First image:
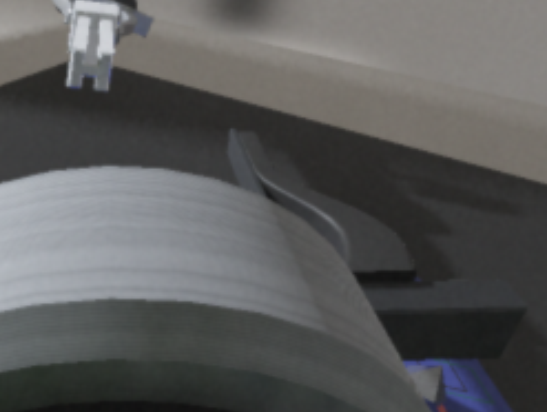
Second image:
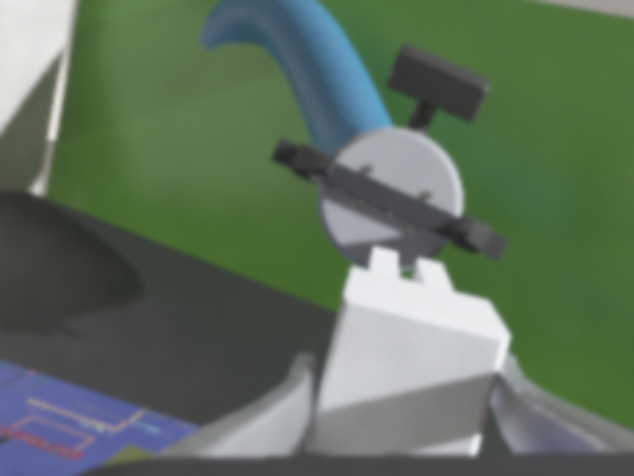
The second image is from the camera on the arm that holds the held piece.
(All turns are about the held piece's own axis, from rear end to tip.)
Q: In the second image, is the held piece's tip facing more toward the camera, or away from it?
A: Away

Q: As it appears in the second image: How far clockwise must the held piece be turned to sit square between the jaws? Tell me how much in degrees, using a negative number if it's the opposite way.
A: -15

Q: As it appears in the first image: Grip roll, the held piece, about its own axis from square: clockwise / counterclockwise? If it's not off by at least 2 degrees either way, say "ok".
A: Counterclockwise

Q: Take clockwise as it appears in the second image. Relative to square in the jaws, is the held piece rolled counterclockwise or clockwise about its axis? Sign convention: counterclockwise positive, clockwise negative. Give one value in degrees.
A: -15
